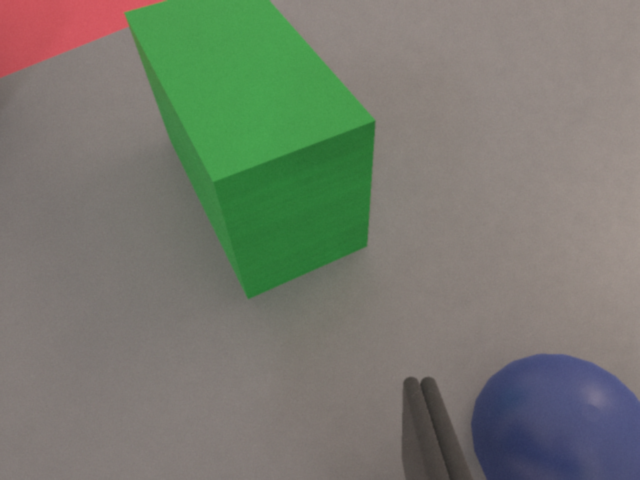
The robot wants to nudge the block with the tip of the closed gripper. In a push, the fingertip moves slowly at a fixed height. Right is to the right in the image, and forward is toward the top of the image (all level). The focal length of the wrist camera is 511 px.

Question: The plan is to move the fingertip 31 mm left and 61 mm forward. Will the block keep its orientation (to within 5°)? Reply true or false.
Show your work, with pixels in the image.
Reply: The push goes from [417, 418] to [297, 223].
In the image, it goes mostly up.
The center of mass is at [248, 132]. Projected to the push's height, it's at [253, 157].
The push's line passes through the center of mass.
Pushing up, through the center of mass, slides it with almost no turn.
Answer: true

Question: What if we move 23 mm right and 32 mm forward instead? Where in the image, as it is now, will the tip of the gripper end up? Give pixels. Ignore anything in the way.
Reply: [486, 301]

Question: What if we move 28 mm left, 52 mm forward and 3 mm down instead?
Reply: [308, 252]
